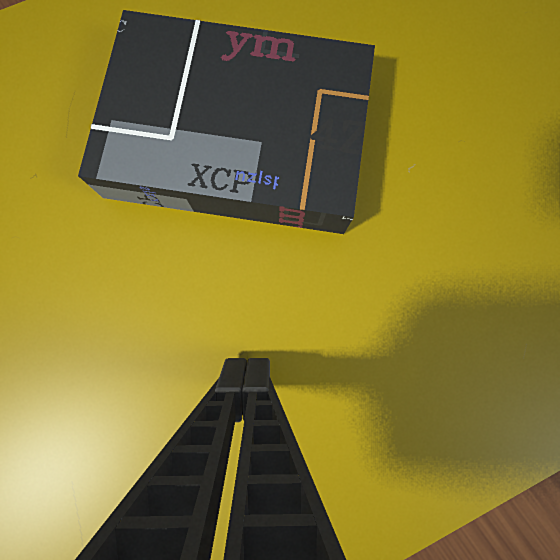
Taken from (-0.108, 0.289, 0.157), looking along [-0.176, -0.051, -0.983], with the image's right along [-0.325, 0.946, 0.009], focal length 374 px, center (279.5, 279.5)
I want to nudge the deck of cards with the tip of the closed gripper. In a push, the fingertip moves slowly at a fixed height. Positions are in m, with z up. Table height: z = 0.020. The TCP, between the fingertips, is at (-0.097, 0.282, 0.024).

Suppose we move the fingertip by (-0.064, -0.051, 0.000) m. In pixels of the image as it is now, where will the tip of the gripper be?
(179, 164)

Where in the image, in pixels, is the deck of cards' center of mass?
(235, 123)

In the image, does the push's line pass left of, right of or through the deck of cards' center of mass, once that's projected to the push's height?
Left of it

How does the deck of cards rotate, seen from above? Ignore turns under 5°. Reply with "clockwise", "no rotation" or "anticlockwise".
clockwise

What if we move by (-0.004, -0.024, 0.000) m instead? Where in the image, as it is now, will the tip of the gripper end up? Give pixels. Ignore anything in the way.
(186, 338)

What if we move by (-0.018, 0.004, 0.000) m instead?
(276, 326)

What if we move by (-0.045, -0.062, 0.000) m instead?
(132, 201)
